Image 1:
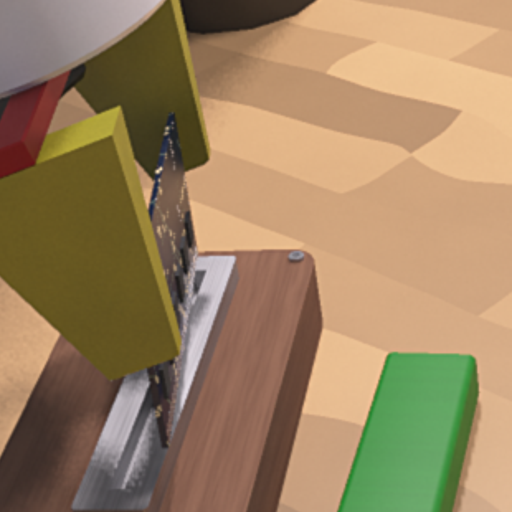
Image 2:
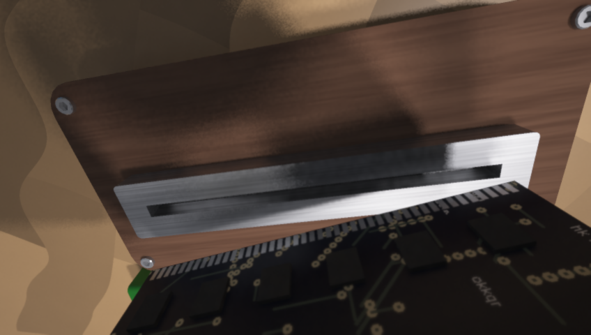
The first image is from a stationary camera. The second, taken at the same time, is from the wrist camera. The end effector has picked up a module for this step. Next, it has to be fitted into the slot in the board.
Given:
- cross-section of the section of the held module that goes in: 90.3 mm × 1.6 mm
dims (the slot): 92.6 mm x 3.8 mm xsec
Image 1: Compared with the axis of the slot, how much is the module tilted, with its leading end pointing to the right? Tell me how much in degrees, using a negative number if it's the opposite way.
-1
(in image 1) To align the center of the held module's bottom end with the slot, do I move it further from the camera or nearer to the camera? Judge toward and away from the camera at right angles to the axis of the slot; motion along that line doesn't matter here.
Further
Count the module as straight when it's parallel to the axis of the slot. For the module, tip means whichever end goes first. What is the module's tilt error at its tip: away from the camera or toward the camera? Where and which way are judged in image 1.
The tip is off by 2° toward the camera.
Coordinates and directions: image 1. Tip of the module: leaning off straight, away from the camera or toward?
Toward
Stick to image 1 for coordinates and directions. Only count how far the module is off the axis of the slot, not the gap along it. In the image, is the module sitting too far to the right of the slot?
Yes
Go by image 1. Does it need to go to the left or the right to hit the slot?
left
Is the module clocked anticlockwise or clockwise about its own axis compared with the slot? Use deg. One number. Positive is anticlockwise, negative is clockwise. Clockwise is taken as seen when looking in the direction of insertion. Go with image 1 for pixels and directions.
8
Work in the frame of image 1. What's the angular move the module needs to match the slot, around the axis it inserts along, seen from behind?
8 degrees clockwise
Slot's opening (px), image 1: [162, 368]
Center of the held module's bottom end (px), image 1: [181, 341]
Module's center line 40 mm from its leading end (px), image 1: [156, 200]
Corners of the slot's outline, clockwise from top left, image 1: [193, 270], [206, 270], [124, 488], [108, 488]
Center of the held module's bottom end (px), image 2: [317, 231]
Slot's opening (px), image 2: [311, 192]
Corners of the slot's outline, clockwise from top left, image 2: [146, 205], [501, 163], [499, 177], [151, 217]
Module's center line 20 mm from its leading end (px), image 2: [324, 304]
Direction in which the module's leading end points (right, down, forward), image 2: [0.01, -0.42, 0.91]
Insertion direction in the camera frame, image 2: [0.05, -0.42, 0.90]
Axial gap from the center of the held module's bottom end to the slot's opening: 8.0 mm
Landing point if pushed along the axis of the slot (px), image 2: [316, 212]
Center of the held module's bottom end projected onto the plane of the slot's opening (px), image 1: [186, 367]
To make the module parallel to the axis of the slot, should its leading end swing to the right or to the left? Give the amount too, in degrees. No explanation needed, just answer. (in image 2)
Right, 2°
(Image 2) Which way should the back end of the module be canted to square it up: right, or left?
It should be canted left.
